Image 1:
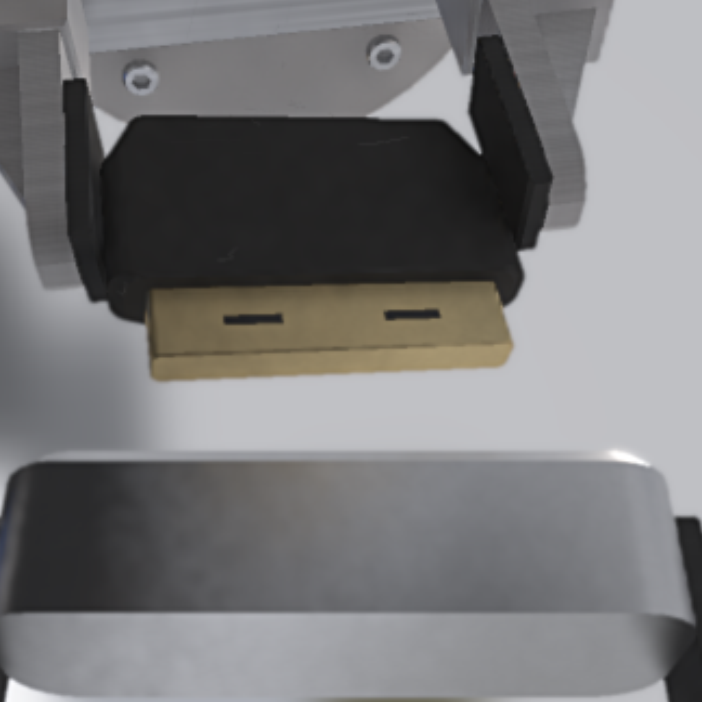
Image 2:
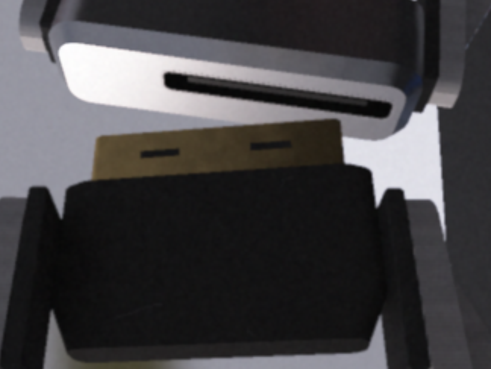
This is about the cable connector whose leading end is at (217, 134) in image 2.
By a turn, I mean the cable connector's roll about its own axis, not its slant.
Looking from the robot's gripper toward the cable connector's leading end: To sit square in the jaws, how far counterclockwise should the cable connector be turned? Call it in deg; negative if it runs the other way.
-8
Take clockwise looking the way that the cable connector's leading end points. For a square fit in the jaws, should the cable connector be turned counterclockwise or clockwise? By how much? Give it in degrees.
clockwise, 8 degrees
